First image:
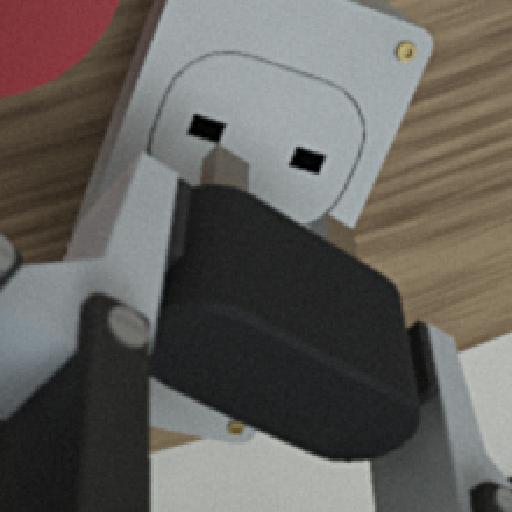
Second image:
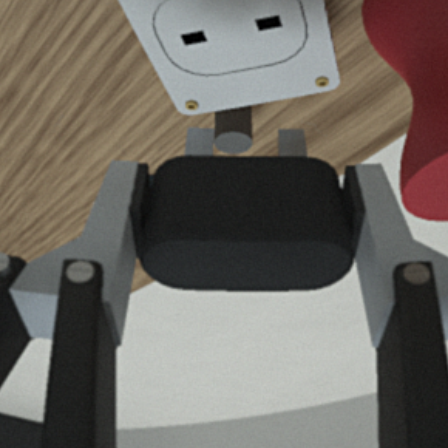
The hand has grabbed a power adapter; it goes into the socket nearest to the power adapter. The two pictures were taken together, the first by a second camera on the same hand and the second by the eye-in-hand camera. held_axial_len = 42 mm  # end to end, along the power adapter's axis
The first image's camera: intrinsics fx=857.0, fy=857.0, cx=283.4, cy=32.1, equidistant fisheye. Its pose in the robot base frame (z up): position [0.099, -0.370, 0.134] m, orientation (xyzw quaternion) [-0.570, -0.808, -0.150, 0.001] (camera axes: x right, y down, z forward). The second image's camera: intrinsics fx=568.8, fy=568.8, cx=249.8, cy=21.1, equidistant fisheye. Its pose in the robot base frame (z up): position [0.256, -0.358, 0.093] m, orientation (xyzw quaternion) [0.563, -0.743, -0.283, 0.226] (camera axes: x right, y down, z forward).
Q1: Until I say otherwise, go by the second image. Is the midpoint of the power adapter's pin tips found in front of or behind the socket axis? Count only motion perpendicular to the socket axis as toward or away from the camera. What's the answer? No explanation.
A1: behind
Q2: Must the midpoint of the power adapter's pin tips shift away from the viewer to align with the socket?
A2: no
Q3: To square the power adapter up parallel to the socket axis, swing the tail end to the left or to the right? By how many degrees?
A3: 0°
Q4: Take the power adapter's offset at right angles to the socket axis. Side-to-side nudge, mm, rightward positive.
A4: -3.8 mm
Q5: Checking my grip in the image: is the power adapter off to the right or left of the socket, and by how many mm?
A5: Right, 3.8 mm
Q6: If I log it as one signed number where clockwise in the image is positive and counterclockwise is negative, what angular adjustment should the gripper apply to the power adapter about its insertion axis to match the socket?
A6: -16°
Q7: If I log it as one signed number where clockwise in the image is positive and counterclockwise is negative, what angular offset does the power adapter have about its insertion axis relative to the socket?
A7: 16°
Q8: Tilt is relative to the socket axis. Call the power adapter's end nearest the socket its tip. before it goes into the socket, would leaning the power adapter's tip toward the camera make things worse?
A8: no
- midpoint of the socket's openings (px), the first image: (257, 145)
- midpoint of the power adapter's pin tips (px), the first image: (280, 194)
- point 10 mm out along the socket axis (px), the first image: (265, 164)
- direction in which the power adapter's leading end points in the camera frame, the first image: [-0.01, -0.45, 0.89]
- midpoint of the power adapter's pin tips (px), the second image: (245, 133)
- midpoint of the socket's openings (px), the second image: (230, 30)
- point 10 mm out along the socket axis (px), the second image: (230, 56)
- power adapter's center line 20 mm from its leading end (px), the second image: (246, 189)
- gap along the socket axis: 33.7 mm
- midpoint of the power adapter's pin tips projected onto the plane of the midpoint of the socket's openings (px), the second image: (244, 38)
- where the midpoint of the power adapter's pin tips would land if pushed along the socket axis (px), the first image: (251, 123)
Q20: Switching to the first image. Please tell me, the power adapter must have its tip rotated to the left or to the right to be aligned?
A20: To the left.
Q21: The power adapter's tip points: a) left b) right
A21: b
